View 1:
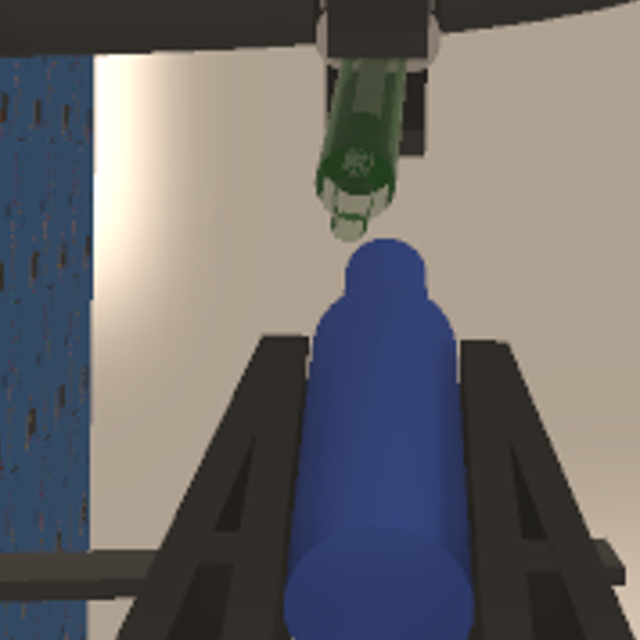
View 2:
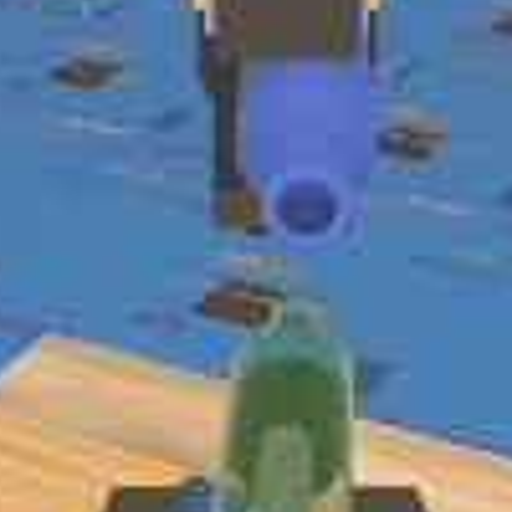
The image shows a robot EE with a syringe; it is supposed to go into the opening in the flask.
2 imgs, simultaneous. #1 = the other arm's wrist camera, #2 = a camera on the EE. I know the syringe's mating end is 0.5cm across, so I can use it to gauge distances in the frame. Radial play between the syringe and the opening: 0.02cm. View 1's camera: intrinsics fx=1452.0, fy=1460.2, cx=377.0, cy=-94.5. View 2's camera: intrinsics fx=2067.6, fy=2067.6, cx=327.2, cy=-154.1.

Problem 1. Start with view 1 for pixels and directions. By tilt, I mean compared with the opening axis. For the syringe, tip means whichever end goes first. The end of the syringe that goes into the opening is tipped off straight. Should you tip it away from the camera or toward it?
away

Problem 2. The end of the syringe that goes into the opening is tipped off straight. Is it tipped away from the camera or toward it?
toward

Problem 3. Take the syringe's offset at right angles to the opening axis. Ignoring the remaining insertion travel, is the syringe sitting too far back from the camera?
Yes.

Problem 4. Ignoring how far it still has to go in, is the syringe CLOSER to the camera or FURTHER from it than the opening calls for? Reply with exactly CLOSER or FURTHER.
FURTHER

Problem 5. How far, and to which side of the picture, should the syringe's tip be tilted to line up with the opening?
2.0° to the right

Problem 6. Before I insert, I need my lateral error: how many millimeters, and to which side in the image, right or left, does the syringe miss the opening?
4.3 mm, left

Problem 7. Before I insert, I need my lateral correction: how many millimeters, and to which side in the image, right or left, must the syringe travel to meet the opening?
4.3 mm, right
